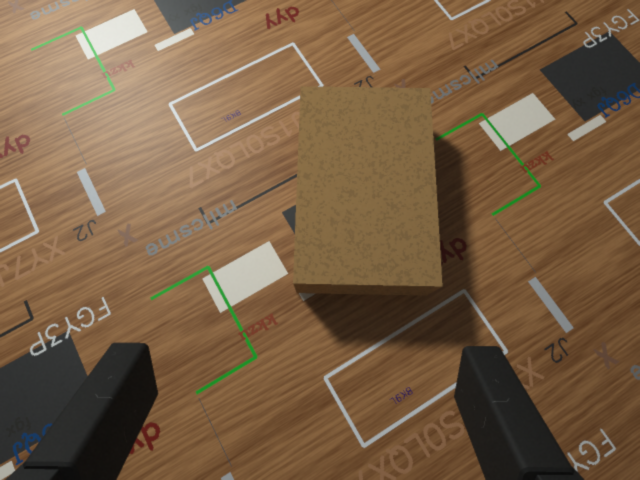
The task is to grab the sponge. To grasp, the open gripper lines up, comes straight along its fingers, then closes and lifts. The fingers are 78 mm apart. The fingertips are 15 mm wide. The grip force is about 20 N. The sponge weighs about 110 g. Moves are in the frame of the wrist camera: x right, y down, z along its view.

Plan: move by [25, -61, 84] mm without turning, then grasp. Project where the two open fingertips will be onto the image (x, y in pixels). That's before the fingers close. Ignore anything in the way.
[280, 181] and [450, 182]

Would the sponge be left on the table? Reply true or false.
false

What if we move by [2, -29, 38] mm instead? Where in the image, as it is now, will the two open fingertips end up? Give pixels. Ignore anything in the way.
[203, 253] and [427, 255]

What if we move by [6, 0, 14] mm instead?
[193, 355] and [461, 358]

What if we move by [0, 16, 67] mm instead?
[218, 358] and [404, 359]

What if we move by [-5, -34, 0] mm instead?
[136, 239] and [439, 242]
